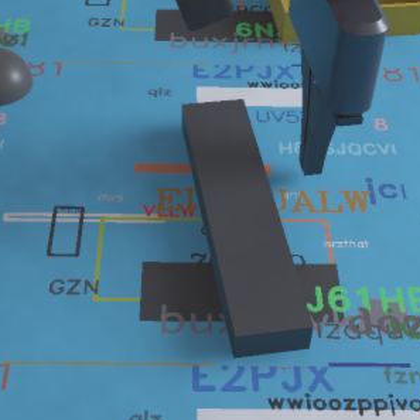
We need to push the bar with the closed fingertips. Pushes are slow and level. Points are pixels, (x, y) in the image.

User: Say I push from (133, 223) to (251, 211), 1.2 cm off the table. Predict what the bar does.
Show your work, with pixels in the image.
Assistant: In the image, it goes mostly right.
The center of mass is at (239, 213).
The push's line passes through the center of mass.
Pushing right, through the center of mass, slides it with almost no turn.
Answer: It slides along with almost no turn.
